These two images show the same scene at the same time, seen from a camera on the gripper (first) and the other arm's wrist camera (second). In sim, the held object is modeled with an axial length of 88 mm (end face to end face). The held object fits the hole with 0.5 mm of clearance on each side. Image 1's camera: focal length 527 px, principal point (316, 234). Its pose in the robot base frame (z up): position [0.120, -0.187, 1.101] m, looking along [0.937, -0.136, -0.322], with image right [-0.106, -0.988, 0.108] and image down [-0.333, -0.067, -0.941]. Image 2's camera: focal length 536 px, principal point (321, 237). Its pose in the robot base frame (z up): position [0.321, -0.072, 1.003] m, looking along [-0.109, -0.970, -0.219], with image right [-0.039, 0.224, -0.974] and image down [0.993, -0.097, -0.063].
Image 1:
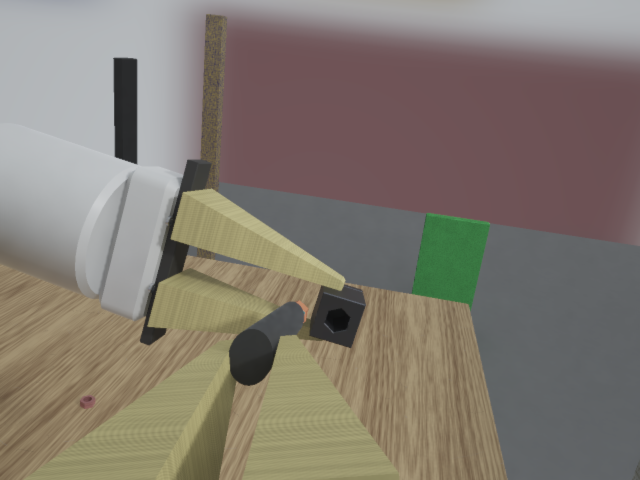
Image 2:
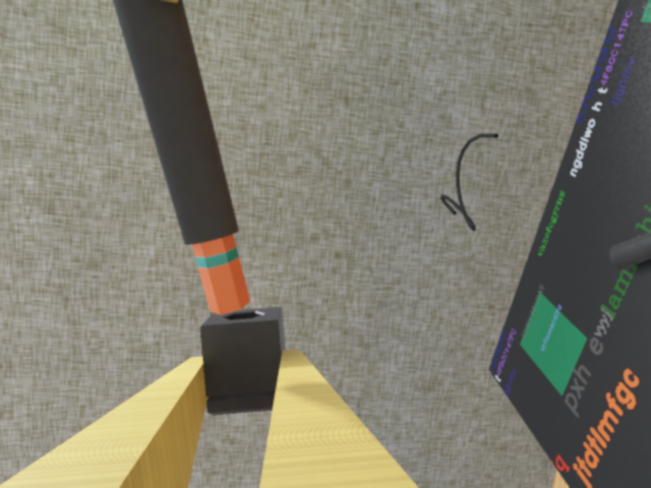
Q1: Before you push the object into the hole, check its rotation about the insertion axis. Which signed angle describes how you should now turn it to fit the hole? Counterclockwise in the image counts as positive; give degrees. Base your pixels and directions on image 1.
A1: -6°

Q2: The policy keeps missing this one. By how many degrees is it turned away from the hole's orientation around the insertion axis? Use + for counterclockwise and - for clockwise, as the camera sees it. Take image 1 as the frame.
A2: 6°

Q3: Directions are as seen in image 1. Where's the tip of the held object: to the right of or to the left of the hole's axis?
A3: Left

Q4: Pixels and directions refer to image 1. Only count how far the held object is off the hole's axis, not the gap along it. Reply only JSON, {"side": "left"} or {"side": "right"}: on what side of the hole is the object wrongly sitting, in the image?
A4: {"side": "left"}

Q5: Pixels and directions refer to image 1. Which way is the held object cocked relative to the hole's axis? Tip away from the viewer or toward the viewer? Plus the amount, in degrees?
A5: 11° away

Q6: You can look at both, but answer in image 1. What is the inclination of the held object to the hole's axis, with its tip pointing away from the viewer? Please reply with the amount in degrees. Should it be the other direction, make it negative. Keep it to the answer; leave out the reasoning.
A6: +11

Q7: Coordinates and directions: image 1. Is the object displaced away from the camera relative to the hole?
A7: No

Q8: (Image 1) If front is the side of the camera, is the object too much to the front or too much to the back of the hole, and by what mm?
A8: Too much to the front, 5 mm.

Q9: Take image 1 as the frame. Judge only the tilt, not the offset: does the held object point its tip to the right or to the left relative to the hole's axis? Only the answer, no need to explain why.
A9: Right
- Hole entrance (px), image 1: (337, 320)
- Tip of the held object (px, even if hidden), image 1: (297, 311)
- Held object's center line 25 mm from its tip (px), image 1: (288, 320)
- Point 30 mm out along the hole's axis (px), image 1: (339, 346)
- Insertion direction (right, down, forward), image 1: [0.02, -0.18, 0.98]
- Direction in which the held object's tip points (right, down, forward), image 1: [0.11, 0.01, 0.99]
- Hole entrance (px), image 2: (243, 315)
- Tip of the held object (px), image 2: (230, 307)
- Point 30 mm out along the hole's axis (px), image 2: (235, 212)
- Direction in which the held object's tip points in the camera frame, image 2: [0.22, 0.95, 0.21]
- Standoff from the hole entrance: 6 mm
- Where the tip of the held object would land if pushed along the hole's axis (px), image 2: (232, 330)
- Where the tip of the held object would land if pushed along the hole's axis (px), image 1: (298, 307)

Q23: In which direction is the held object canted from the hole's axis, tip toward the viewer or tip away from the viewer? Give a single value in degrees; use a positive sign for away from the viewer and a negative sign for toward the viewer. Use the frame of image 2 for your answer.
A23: +7

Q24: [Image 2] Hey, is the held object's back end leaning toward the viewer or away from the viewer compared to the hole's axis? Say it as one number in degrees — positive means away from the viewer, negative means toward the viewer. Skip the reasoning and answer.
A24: -7
